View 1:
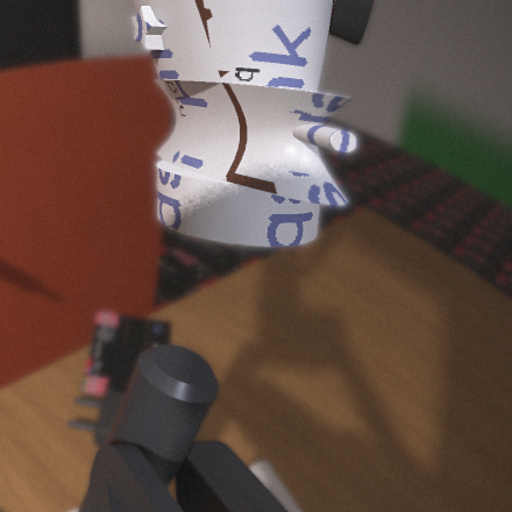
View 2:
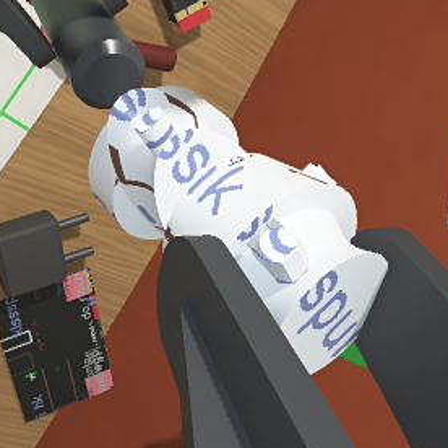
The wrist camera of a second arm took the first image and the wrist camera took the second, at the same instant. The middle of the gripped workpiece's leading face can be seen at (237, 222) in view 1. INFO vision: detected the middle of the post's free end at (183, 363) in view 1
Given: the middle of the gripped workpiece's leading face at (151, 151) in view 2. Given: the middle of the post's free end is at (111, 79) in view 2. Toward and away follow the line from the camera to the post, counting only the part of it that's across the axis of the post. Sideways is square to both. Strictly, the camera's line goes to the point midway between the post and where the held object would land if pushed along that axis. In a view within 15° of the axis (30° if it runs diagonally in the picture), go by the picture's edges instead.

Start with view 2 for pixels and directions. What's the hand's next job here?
Tilt the gripped workpiece's rear end 13.2° left and 8.3° towards the camera, pivoting on its leading end. Then guide it straight on.
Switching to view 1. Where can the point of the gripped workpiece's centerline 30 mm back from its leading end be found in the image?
(234, 16)
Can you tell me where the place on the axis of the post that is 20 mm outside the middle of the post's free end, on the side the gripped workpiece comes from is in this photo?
(224, 258)
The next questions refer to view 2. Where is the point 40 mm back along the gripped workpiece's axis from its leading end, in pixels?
(310, 299)
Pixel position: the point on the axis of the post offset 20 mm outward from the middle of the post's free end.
(141, 130)
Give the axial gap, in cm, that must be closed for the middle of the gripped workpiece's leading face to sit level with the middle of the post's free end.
2.60 cm
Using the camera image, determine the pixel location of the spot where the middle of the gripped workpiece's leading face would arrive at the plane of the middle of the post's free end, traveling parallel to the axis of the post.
(111, 82)
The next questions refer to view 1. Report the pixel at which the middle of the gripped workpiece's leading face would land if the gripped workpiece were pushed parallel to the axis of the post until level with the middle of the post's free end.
(183, 362)
